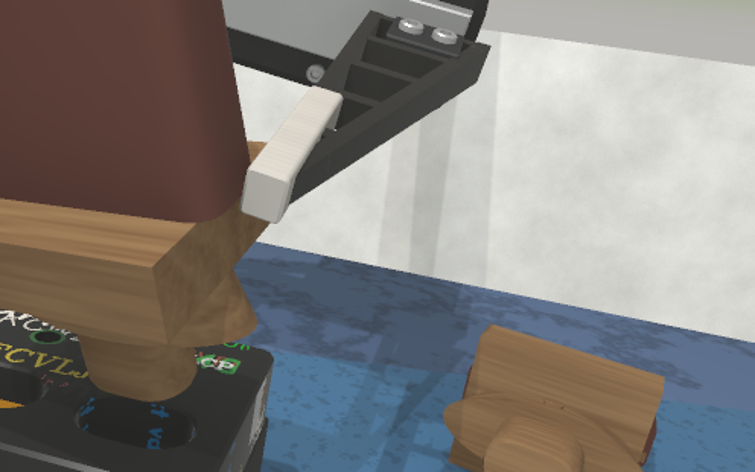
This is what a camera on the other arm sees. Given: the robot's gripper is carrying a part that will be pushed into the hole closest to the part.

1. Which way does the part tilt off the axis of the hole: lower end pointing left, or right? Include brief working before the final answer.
Lower end at (143, 372)
50 mm back along its center line: (83, 120)
If it were straight, that would be at (170, 104)
The difference has a component of 82.1 px left
At about 6.36 px/mm, that's 82.1 / 6.36 = 12.9 mm
Its upper end leans asin(12.9 / 50) = 15° that way, so its lower end points right
Answer: Right
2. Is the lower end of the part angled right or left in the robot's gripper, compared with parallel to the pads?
Right
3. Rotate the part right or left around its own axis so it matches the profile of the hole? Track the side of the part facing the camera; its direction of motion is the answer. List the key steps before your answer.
Across its lower end, its midline runs from (99, 362) to (190, 383)
Matched to the hole, that would run from (94, 368) to (194, 376)
So it's rolled about 11° left
Answer: Right
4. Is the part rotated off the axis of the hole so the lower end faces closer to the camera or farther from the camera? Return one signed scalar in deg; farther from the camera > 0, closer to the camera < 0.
12
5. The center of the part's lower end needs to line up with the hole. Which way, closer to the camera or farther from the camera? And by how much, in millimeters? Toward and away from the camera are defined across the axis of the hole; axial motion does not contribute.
Closer, 2.7 mm
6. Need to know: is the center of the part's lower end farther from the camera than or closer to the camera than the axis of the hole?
Farther
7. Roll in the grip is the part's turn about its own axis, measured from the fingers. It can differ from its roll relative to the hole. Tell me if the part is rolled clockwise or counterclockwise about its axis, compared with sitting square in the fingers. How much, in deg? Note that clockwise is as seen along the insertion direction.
Clockwise, 6°
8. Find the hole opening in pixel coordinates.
(135, 419)
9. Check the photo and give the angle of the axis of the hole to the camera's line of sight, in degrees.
59°
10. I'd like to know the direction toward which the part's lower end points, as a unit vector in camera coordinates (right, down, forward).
[0.11, 0.84, 0.53]
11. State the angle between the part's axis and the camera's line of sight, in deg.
52°
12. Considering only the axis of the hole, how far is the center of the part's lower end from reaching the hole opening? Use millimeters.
8.5 mm
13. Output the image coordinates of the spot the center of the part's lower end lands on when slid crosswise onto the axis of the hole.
(139, 379)
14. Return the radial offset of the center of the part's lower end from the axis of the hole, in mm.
2.8 mm
